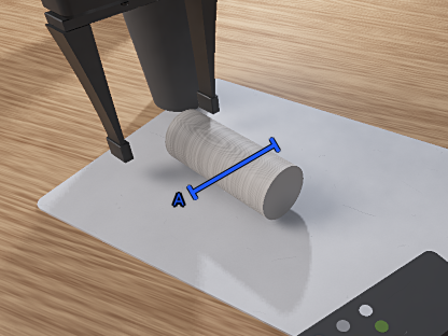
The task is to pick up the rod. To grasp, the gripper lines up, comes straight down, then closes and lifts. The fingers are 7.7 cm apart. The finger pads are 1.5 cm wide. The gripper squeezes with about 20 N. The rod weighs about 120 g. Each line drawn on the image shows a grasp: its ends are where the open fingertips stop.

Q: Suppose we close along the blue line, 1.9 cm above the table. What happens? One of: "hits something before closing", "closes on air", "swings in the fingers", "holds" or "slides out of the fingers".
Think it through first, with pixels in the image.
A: Open fingertips: (192, 192) and (274, 144)
Way in: clear.
The fingers overlap it by 2.2 cm from their tips.
Width at the pads: 4.0 cm
Once gripped, the pads press on it head-on.
Weight: about 120 g
Center of mass: (231, 162), 0.5 cm horizontally from the middle of where it's gripped
The pads can hold that.
Answer: holds
